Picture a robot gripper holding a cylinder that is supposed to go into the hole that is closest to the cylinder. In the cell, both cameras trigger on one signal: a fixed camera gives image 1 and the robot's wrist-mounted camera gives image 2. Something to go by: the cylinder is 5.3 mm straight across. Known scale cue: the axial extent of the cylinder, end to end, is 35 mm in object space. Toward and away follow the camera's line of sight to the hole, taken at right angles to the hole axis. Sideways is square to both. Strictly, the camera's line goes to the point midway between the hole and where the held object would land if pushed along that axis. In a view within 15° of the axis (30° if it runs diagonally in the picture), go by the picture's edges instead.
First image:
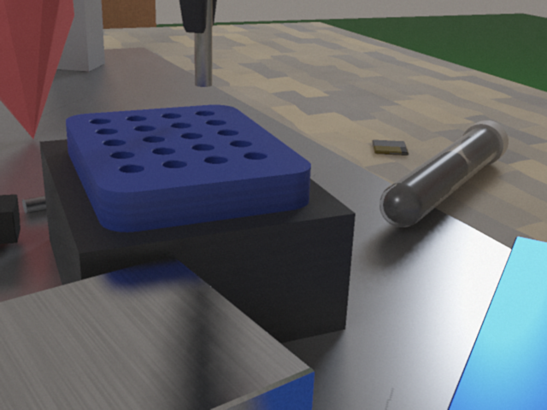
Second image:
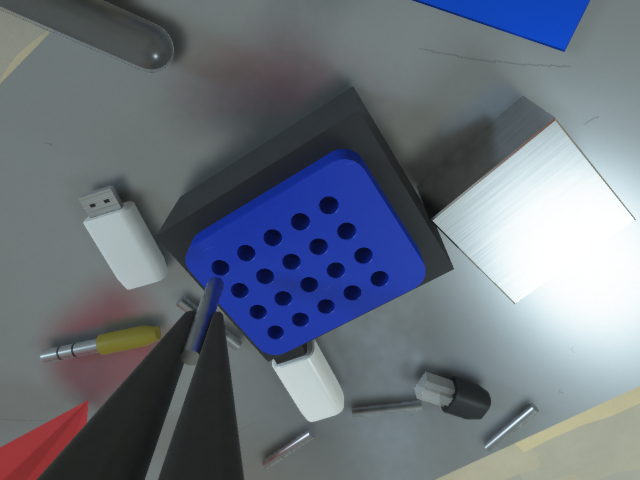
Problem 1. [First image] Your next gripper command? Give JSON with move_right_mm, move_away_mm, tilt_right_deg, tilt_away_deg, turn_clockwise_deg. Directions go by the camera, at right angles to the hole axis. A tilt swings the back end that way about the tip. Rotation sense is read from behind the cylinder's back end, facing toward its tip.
{"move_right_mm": 0.3, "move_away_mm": 0.1, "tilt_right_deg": 0, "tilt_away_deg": 0, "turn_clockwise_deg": 0}
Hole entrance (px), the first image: (204, 113)
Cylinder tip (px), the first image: (203, 85)
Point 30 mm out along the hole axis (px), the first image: (204, 13)
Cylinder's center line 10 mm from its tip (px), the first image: (203, 52)
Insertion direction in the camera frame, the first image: [-0.04, 0.92, 0.39]
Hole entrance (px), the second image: (220, 268)
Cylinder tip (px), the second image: (215, 283)
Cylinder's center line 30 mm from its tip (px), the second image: (194, 345)
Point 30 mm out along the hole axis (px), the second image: (200, 324)
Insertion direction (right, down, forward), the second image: [0.01, -0.48, 0.88]
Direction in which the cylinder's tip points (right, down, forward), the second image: [0.01, -0.48, 0.88]
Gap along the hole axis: 8.8 mm
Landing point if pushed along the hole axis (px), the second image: (220, 269)
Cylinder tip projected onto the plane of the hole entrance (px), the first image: (203, 113)
